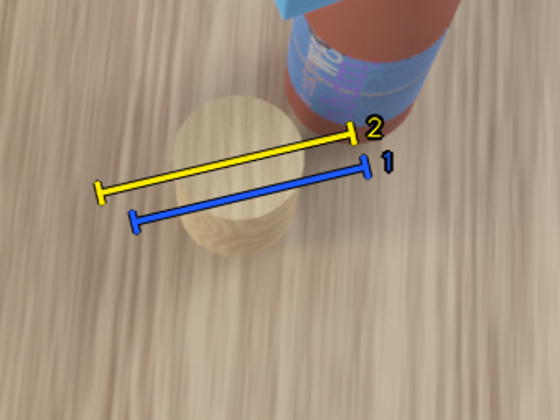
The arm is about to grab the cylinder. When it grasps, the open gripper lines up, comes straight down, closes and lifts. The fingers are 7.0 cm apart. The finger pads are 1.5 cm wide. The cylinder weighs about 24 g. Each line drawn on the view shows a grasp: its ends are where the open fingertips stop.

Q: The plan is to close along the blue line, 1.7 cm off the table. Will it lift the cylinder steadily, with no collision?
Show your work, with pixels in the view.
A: Open fingertips: (134, 222) and (365, 166)
Way in: clear.
The fingers overlap it by 2.2 cm from their tips.
Width at the pads: 3.5 cm
Once gripped, the pads press on it head-on.
Weight: about 24 g
Center of mass: (237, 180), 0.4 cm horizontally from the middle of where it's gripped
The pads can hold that.
Answer: Yes.
